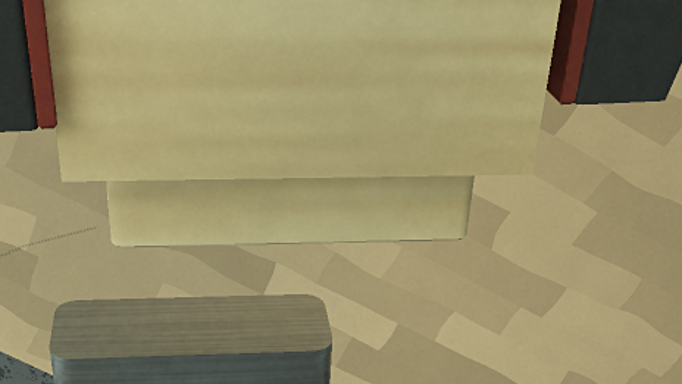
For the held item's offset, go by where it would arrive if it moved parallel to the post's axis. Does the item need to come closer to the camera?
Yes.
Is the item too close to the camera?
No.
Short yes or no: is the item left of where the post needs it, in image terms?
No
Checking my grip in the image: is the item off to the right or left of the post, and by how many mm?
Right, 8.5 mm
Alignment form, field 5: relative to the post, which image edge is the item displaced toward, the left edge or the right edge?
Right edge
